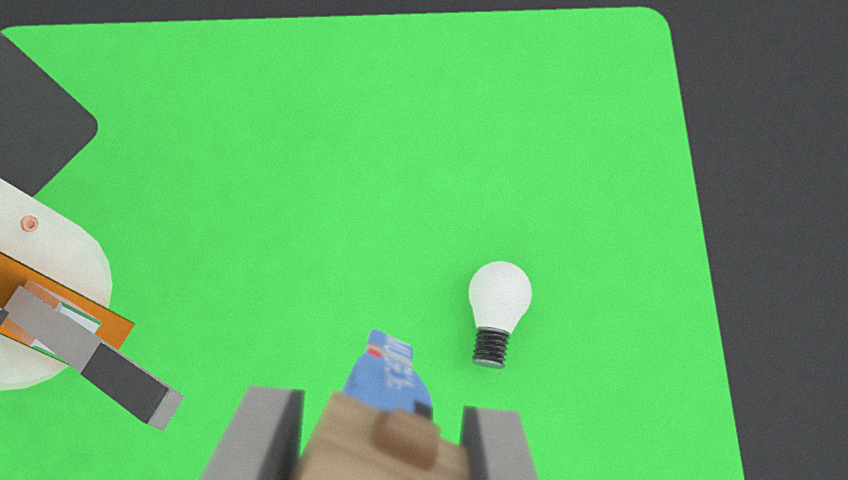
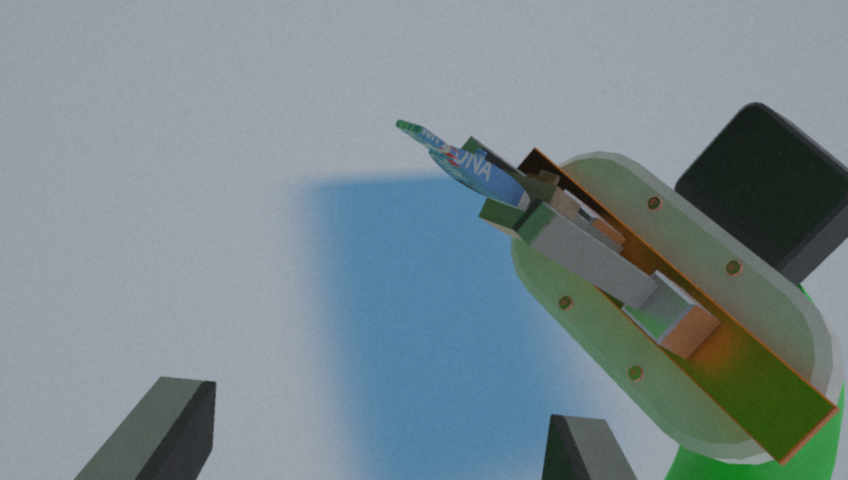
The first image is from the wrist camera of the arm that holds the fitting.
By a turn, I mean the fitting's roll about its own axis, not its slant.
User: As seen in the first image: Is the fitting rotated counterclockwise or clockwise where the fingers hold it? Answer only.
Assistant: clockwise
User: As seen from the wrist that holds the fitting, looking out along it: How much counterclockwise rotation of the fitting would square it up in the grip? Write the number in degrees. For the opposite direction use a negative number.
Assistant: +20
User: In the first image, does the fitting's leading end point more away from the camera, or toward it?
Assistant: away
